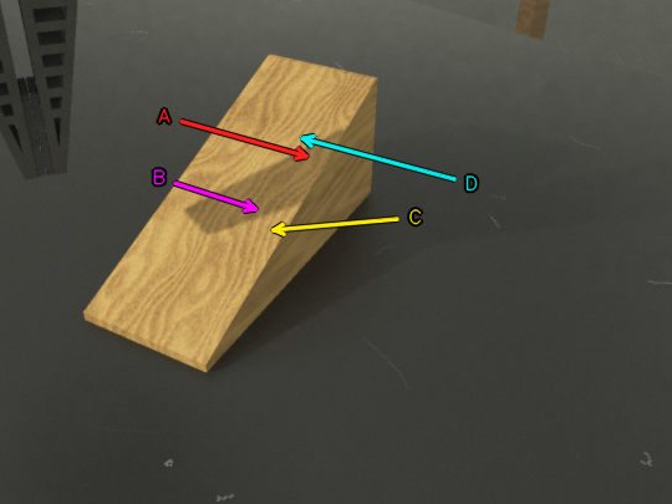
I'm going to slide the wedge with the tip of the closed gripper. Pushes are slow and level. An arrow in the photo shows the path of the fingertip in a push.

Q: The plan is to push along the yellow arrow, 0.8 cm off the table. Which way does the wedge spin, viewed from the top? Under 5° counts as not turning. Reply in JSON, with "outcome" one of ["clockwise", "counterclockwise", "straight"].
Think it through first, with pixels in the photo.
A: The push goes from [397, 219] to [273, 230].
In the photo, it goes mostly left.
The center of mass is at [269, 186]. Projected to the push's height, it's at [270, 207].
The push's line passes below the center of mass.
Pushing left, below the center of mass, turns it clockwise.
Answer: {"outcome": "clockwise"}
